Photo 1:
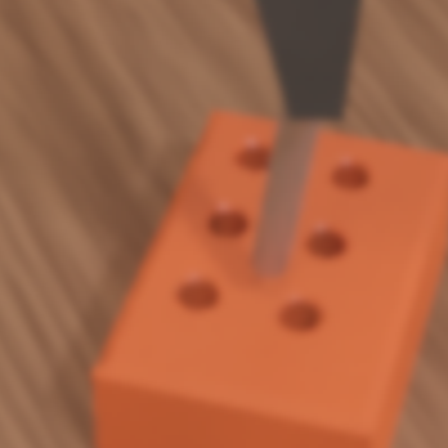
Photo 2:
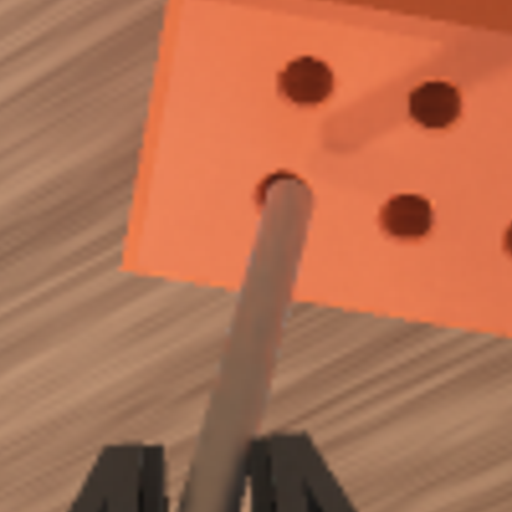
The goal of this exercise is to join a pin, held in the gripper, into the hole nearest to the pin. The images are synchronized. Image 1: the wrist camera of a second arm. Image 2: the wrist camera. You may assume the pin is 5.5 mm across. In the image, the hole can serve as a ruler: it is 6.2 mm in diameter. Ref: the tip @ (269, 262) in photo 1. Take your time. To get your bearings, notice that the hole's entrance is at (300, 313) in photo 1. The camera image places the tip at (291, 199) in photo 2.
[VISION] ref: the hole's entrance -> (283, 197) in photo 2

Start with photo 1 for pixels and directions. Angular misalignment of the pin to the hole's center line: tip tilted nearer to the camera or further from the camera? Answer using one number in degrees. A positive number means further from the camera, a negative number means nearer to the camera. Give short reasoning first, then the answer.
If it were straight, the pin would be seen about 44° from end-on
It's seen about 37° from end-on
Its rear end leans 44 - 37 = 7° nearer to the camera, so its tip points further from the camera
Answer: 7
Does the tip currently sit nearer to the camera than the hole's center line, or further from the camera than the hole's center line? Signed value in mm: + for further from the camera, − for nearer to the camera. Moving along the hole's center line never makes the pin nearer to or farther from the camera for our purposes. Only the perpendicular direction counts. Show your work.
Photo 1: tip at (269, 262), hole at (300, 313)
Photo 2: tip at (291, 199), hole at (283, 197)
Let g be the gap along the axis, d the offset away from photo 1's camera, and s the offset to the right in photo 1
s ≈ -4.6 mm
In photo 1 it looks 7.0 mm out along the axis: 0.68 g + 0.73 d + 0.01 s = 7.0
In photo 2 it looks 0.9 mm across the axis (right is positive): 0.99 d + 0.1 s = 0.9
Solving: g = 8.9 mm, d = 1.4 mm
Answer: 1.4
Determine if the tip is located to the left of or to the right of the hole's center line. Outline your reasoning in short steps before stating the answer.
Tip at (269, 262), hole at (300, 313)
Gap along the axis ≈ 8.9 mm
Pushed straight in, it lands at (268, 305)
Its miss has a component of 32.3 px to the left
Scale that way ≈ 6.98 px/mm
Offset = 32.3 / 6.98 = 4.6 mm
Answer: Left
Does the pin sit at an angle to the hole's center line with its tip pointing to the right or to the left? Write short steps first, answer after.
Tip at (269, 262)
20 mm back along its center line: (288, 174)
If it were straight, that would be at (271, 157)
The difference has a component of 17.2 px to the right
At about 7.51 px/mm, that's 17.2 / 7.51 = 2.3 mm
Its rear end leans asin(2.3 / 20) = 7° that way, so its tip points to the left
Answer: Left
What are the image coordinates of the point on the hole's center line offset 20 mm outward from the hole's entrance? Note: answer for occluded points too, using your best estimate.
(304, 213)
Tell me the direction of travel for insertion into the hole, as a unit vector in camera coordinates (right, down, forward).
[-0.05, 0.76, 0.65]
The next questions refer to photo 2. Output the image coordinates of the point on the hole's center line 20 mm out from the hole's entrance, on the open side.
(278, 287)
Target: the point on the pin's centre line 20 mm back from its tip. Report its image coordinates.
(261, 313)
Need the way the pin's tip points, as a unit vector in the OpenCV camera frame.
[0.15, -0.49, 0.86]
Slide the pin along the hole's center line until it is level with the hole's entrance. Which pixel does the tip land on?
(292, 162)
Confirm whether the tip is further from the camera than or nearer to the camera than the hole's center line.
Nearer
